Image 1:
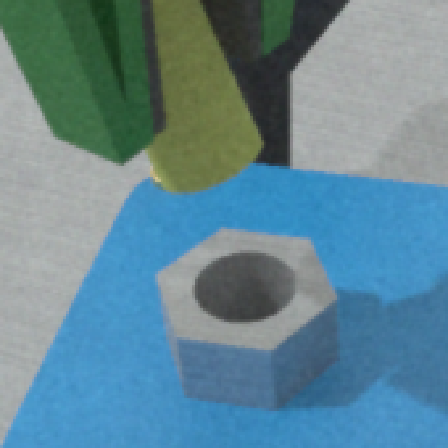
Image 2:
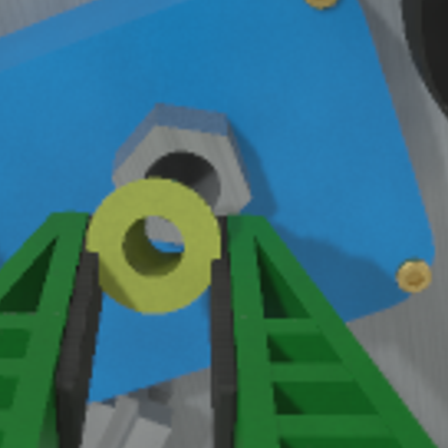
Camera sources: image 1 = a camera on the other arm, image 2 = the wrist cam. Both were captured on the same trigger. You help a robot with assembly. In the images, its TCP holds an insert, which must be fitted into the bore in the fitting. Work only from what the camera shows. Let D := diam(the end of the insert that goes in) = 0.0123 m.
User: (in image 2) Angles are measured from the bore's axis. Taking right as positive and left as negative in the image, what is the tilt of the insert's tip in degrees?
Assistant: 5°

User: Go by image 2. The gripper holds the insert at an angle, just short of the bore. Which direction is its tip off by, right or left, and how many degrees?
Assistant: Right, 5 degrees

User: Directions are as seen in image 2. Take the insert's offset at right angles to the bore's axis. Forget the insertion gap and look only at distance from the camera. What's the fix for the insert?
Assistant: Move it away from the camera.

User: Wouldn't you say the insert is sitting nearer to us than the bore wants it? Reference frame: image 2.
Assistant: Yes

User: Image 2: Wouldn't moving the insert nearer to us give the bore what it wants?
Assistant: No

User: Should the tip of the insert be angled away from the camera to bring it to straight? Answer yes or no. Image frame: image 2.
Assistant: no

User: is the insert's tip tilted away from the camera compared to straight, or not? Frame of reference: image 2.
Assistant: yes

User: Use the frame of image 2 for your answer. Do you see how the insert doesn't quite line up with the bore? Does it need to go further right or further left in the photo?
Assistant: It needs to go further right.

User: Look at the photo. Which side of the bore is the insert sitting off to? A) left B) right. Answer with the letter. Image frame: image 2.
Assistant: A
